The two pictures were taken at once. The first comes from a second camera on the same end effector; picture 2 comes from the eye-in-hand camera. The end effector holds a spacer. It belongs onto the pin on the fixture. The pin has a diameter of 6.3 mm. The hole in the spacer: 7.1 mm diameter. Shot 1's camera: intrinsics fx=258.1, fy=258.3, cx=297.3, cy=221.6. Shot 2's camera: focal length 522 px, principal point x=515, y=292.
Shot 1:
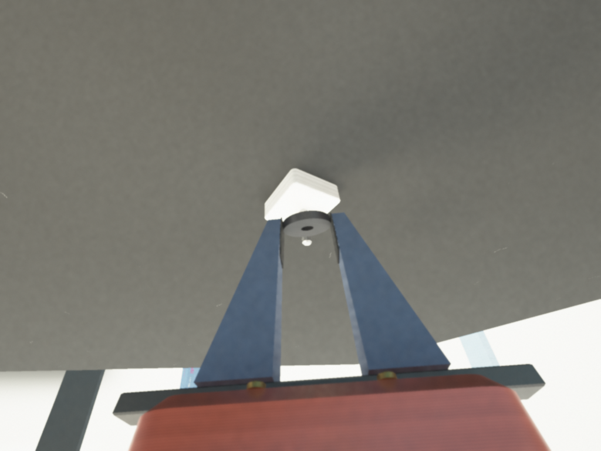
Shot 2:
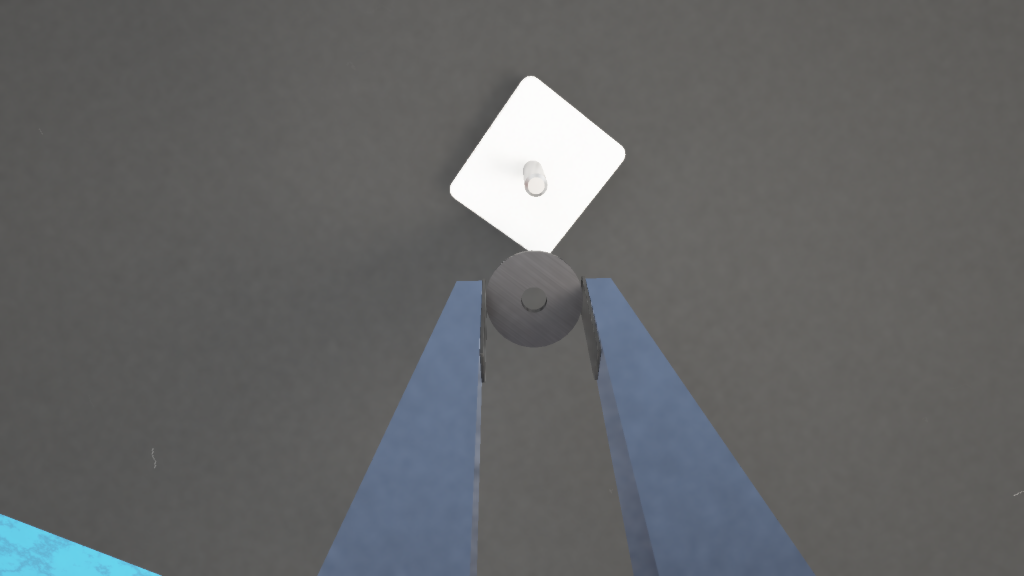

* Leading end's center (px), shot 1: x=306, y=220
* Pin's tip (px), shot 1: x=307, y=243
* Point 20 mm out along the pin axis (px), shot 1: x=310, y=271
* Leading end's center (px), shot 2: x=533, y=297
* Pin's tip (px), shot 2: x=536, y=185
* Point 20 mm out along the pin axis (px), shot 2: x=539, y=201
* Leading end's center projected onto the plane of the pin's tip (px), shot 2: x=533, y=293
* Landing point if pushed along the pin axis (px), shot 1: x=305, y=216
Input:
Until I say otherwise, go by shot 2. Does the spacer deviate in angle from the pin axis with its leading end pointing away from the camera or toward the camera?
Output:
Away
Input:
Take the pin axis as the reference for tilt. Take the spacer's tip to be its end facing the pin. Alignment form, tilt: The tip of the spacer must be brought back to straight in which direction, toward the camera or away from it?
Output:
The tip must be brought back 13° toward the camera.
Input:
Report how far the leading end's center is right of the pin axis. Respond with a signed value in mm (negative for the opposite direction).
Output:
-4.6
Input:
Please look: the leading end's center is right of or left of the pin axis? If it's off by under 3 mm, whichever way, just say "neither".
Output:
Left
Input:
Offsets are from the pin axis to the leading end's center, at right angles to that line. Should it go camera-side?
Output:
Yes.
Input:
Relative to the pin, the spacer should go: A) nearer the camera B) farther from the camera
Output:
A
